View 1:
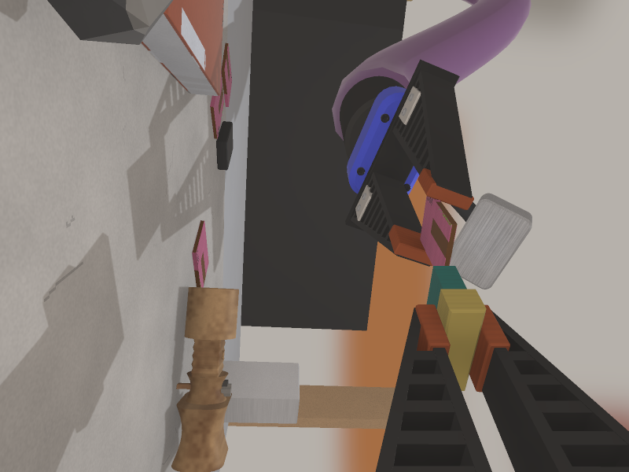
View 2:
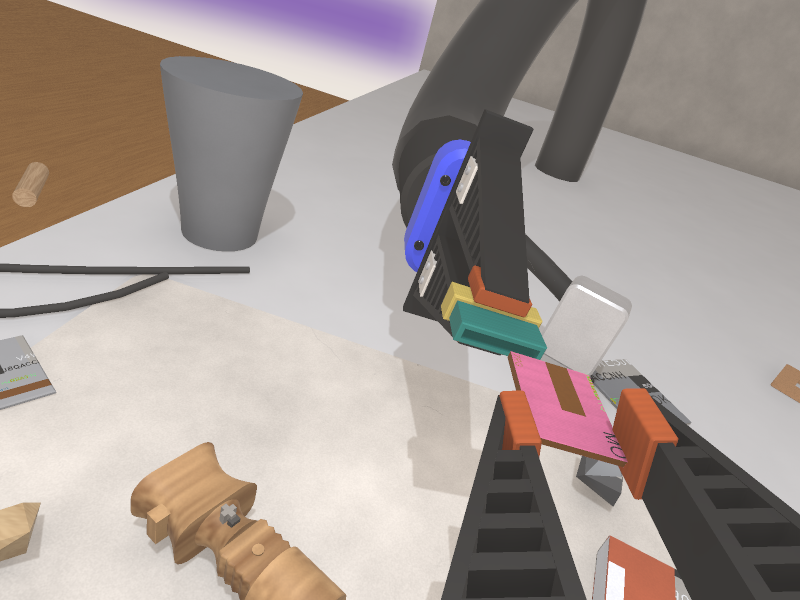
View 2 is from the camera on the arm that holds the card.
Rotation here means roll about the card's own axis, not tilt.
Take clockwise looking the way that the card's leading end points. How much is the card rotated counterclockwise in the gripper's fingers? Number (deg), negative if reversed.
-20
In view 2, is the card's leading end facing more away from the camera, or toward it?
away
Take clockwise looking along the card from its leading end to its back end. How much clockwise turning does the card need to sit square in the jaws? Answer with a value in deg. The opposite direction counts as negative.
20
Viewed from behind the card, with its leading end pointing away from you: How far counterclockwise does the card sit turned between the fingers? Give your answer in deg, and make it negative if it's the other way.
-20
